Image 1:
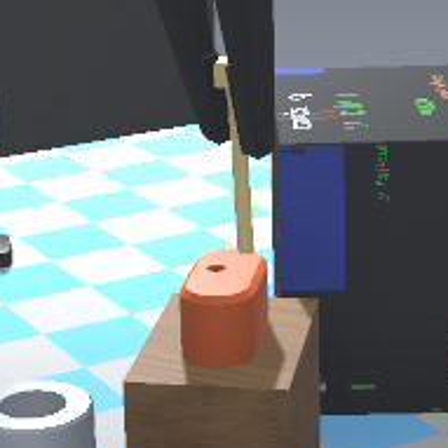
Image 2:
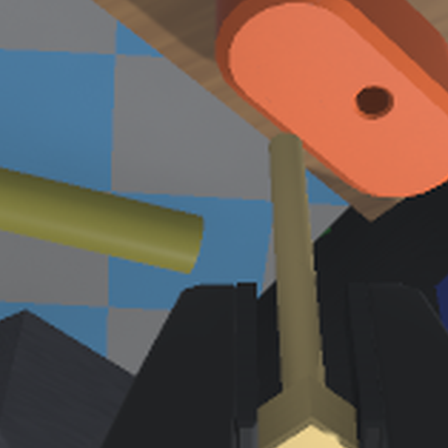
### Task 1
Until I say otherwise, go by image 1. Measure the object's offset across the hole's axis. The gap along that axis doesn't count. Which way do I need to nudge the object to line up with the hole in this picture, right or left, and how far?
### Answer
Left, 9 mm
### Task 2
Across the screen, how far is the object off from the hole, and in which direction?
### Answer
9 mm to the right
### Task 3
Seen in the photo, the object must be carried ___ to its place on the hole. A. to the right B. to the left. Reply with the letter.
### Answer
B
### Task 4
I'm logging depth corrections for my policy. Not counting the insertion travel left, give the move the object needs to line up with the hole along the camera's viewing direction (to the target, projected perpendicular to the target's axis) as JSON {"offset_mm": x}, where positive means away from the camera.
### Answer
{"offset_mm": 9}
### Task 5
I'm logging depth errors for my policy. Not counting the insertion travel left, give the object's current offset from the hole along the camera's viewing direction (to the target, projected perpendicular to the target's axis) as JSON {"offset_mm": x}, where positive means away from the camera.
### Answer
{"offset_mm": -9}
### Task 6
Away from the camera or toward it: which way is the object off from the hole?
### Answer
toward
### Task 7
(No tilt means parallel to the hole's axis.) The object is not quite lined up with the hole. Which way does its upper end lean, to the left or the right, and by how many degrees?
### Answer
To the left, 2°
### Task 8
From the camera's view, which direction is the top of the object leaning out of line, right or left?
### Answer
Left
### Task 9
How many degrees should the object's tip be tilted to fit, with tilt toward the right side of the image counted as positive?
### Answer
-2°
